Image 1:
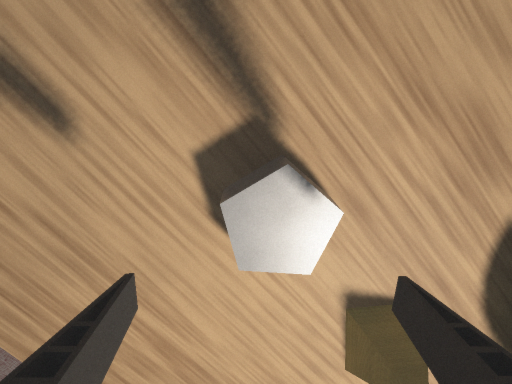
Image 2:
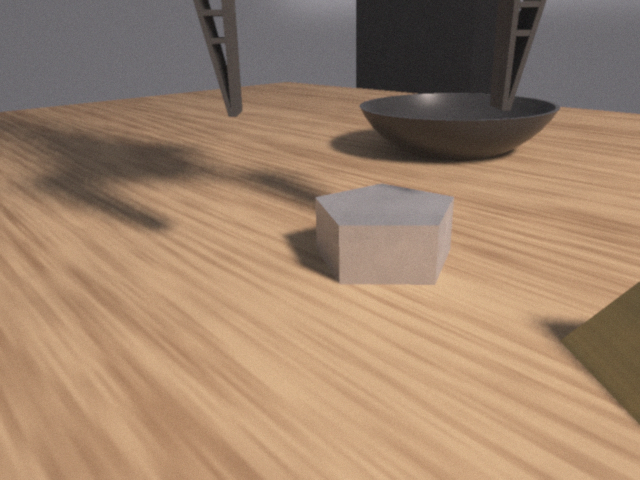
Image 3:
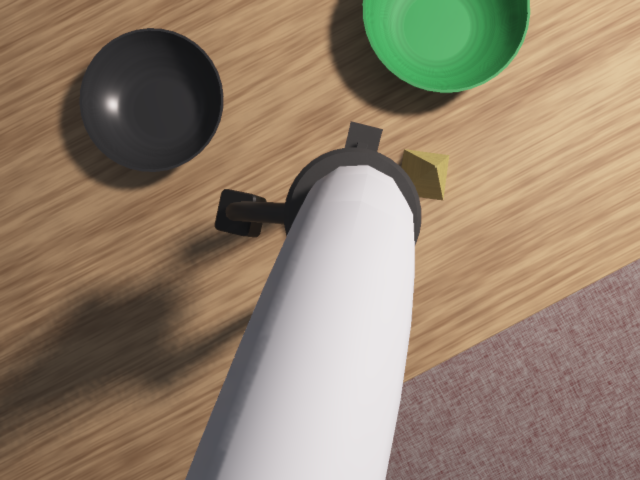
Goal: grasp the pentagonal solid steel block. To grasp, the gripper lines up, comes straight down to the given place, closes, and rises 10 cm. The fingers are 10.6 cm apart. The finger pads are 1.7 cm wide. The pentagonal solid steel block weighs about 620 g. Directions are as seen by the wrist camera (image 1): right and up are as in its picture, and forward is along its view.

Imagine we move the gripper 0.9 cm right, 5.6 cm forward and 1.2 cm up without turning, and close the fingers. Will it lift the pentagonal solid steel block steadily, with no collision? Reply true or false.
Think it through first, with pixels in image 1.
Open fingertips: (189, 239) and (366, 242)
Their height above the table: 1.4 cm
Way in: clear.
The fingers overlap it by 1.3 cm from their tips.
Width at the pads: 5.5 cm
Once gripped, the pads press on it about 20° from head-on.
Weight: about 620 g
Center of mass: (277, 217), 1.4 cm horizontally from the middle of where it's gripped
The pads can hold that.
Answer: true
